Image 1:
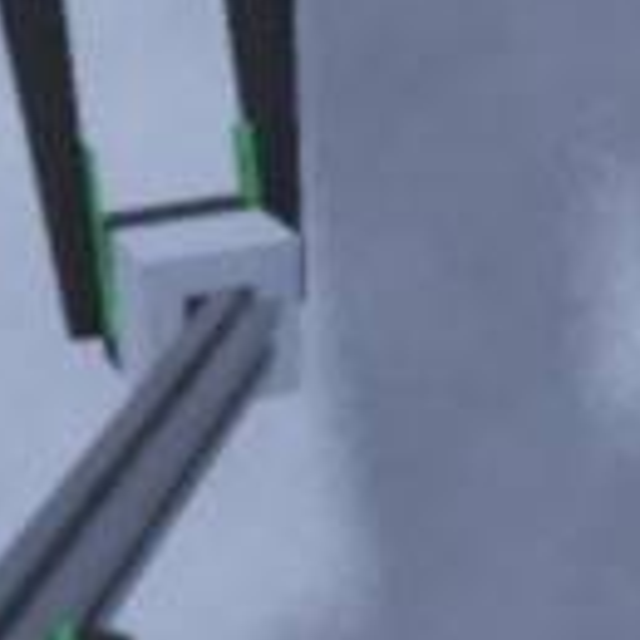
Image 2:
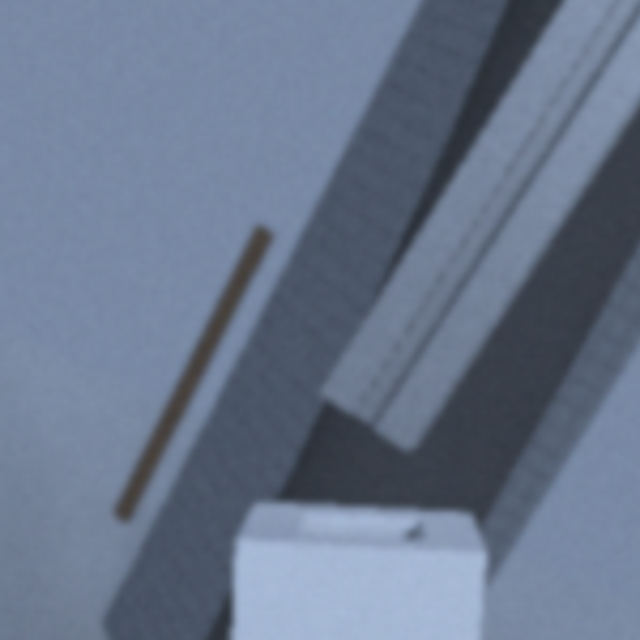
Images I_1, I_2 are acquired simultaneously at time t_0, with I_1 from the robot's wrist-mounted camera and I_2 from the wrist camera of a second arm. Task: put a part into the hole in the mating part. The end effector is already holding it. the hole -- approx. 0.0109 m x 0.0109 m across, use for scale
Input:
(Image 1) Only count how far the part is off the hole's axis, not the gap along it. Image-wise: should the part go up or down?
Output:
Down
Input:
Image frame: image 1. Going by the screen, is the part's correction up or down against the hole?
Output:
The correction is down on the screen.
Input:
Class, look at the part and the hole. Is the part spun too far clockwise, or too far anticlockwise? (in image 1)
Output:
clockwise
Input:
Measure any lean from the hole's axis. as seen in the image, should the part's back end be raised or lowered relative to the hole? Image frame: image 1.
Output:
it should be raised.
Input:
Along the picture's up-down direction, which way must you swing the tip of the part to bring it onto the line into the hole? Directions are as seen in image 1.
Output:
Downward
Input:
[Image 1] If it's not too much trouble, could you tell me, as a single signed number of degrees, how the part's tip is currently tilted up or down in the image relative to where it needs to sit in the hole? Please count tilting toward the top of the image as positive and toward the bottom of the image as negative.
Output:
+4°
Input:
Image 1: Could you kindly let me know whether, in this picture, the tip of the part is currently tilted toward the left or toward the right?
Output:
The tip is tilted toward the right.
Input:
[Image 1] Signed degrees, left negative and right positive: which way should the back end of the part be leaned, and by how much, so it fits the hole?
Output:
+30°
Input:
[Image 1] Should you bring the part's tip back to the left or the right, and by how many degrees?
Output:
The left, 30°
